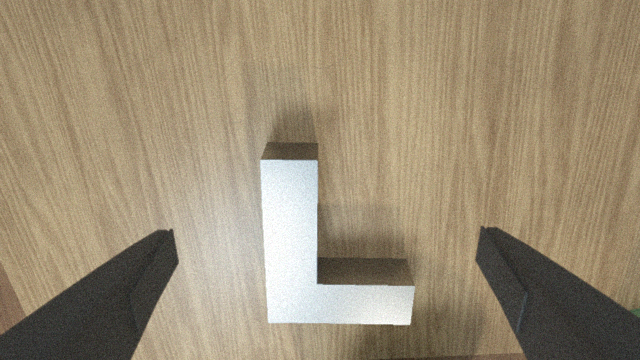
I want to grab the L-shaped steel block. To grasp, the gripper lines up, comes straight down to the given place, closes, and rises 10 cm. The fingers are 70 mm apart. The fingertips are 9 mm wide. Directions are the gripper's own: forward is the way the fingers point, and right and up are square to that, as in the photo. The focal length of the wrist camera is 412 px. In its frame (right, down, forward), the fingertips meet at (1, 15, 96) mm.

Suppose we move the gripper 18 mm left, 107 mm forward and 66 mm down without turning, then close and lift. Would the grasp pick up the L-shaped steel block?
Yes

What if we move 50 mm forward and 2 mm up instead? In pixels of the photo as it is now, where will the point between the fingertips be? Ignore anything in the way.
(325, 157)

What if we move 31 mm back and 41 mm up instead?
(324, 100)

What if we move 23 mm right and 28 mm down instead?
(416, 335)

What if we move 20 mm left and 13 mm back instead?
(231, 280)

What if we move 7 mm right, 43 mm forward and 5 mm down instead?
(345, 186)

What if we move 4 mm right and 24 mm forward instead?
(340, 197)

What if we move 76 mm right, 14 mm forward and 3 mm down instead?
(612, 222)
